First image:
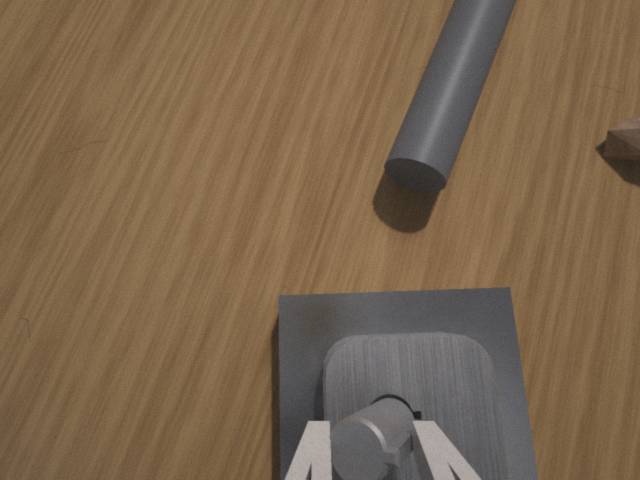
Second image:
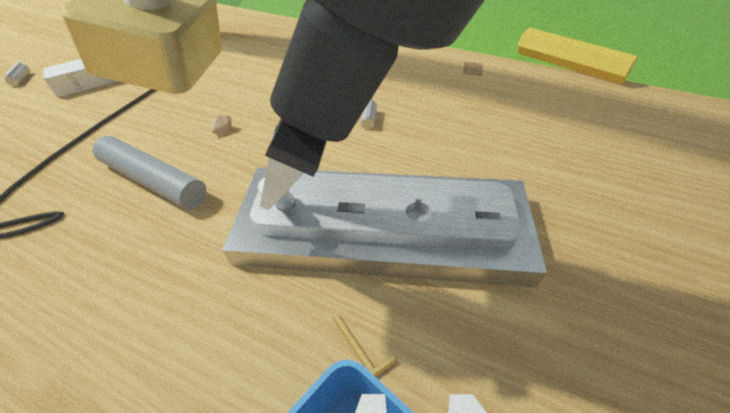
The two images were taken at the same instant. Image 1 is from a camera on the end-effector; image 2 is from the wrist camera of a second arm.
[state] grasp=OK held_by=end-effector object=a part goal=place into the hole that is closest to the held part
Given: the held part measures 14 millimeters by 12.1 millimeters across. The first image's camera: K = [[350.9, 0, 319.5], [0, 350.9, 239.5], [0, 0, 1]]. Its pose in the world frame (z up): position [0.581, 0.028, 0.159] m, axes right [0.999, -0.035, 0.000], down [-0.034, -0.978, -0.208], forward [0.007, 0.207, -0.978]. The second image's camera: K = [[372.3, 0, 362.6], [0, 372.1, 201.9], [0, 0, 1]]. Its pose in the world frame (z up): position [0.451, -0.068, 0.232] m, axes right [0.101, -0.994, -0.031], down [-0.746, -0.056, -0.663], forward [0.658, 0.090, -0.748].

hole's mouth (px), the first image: x=390, y=419
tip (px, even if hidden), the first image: x=392, y=423
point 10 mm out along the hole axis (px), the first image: x=398, y=432
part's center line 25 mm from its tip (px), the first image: x=361, y=448
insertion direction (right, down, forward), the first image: [0.00, 0.21, 0.98]
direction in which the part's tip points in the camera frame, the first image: [0.42, 0.26, 0.87]
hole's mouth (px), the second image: x=286, y=203
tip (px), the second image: x=285, y=201
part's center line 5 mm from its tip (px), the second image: x=282, y=198
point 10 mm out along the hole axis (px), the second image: x=283, y=192
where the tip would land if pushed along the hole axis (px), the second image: x=286, y=203
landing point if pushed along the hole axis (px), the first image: x=390, y=420
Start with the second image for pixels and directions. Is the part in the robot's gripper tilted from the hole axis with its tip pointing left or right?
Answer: right
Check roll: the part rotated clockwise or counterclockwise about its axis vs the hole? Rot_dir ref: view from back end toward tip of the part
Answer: clockwise
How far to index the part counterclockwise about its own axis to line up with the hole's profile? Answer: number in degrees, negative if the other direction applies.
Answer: +2
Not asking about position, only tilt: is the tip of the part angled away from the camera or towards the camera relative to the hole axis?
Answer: away
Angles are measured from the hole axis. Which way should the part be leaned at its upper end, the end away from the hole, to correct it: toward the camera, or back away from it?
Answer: Back away from it
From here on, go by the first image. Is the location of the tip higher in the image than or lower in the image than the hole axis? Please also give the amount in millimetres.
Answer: lower, 0.1 mm
